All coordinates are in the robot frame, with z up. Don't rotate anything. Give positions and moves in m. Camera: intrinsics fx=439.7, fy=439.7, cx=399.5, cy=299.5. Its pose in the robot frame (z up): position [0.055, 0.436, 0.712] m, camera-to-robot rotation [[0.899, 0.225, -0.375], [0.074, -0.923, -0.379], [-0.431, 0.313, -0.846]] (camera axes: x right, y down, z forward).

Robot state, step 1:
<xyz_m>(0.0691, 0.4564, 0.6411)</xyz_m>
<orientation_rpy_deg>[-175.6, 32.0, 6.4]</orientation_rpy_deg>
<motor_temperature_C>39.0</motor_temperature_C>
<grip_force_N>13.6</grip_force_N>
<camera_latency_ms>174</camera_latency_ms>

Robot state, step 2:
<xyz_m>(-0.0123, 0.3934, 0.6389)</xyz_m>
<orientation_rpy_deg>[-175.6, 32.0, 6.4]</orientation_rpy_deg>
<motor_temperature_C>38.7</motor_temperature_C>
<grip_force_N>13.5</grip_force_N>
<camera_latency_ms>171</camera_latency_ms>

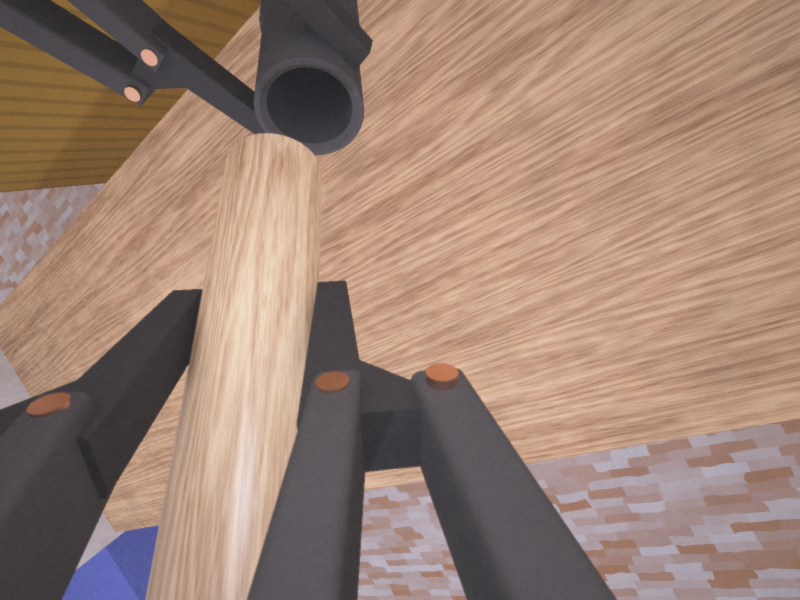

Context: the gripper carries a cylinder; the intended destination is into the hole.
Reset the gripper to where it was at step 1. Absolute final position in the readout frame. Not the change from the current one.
(0.0691, 0.4564, 0.6411)

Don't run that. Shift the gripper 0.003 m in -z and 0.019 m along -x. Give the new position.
(-0.0313, 0.3934, 0.6359)
